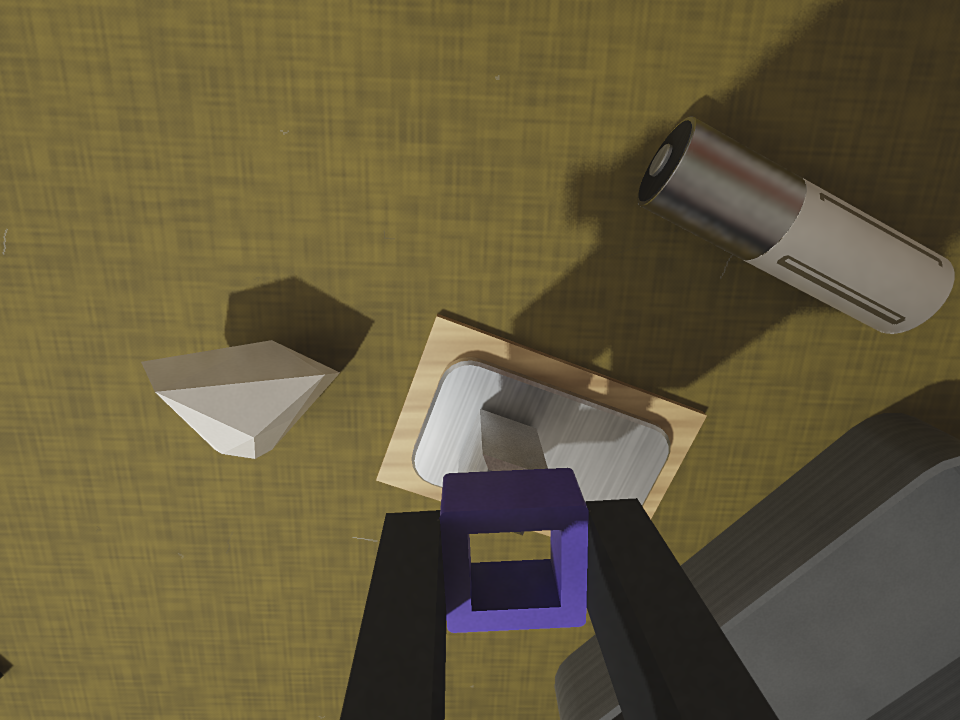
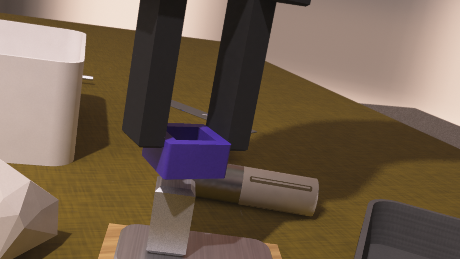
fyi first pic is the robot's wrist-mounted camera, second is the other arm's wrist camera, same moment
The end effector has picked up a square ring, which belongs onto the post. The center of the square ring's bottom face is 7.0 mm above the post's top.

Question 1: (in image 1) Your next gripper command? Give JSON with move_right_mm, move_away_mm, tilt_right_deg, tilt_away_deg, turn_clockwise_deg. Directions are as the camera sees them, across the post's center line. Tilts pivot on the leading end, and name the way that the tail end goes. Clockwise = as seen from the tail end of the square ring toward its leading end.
{"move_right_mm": -0.6, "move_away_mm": -1.7, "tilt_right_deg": 0, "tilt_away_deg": 0, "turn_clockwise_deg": 23}
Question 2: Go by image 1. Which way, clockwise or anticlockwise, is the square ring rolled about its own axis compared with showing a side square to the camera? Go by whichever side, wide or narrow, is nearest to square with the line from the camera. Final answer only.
Clockwise
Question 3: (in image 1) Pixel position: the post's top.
(503, 500)
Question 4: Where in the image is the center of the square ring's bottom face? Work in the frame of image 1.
(509, 526)
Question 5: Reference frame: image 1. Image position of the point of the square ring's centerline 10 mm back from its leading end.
(513, 558)
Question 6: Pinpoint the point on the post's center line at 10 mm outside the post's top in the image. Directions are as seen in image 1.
(506, 528)
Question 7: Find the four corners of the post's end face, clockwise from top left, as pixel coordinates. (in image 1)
(488, 469), (539, 486), (518, 530), (468, 514)
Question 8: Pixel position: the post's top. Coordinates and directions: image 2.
(176, 181)
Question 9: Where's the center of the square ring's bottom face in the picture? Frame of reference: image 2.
(182, 166)
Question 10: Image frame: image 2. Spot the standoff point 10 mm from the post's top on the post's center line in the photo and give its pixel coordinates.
(180, 158)
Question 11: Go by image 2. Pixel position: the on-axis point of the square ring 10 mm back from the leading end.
(186, 142)
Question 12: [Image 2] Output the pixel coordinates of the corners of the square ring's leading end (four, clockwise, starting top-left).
(140, 155), (198, 155), (226, 178), (163, 180)
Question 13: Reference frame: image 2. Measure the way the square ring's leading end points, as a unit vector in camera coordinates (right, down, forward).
[-0.17, 0.95, 0.26]
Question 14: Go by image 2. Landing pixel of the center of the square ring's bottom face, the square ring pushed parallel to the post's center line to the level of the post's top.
(179, 183)
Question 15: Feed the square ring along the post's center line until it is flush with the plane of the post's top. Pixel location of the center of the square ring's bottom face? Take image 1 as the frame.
(507, 507)
